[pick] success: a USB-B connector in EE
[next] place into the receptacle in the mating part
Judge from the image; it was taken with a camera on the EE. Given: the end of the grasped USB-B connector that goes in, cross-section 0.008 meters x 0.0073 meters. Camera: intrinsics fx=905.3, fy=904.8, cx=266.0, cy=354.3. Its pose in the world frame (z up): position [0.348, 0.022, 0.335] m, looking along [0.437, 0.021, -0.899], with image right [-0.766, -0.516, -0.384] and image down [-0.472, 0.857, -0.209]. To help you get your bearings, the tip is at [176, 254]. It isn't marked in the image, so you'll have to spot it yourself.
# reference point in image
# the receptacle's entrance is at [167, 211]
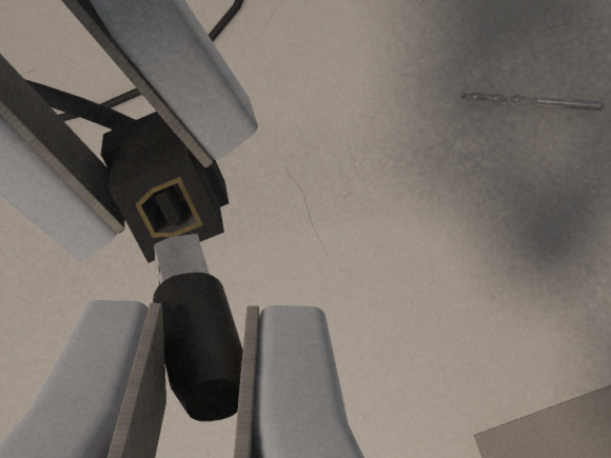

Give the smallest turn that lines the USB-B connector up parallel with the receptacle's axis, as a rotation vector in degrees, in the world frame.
[7, 12, 0]

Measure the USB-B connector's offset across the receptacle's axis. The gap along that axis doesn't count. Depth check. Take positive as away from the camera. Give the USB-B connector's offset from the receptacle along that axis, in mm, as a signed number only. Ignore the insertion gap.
+3.3

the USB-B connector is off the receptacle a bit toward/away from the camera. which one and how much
away, 3.3 mm

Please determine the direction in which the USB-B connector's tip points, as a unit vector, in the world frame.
[0.80, -0.45, -0.39]

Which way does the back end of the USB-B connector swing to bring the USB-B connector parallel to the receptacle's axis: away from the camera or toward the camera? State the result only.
Toward

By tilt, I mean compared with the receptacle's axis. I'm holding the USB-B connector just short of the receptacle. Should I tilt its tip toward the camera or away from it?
Away from the camera.

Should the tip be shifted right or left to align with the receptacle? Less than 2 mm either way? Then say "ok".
ok

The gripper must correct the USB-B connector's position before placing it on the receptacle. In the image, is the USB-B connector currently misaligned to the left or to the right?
To the right

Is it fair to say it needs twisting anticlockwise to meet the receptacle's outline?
Yes

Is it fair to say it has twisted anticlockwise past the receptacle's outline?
No

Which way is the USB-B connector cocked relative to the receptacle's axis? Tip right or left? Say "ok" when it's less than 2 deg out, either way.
Left

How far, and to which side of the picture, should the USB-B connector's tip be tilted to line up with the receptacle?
7° to the right
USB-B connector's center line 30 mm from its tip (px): [209, 377]
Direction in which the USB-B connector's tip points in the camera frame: [-0.23, -0.68, 0.69]
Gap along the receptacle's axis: 10.6 mm
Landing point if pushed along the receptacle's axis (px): [174, 227]
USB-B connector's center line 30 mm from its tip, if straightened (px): [181, 349]
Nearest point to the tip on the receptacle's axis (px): [168, 237]
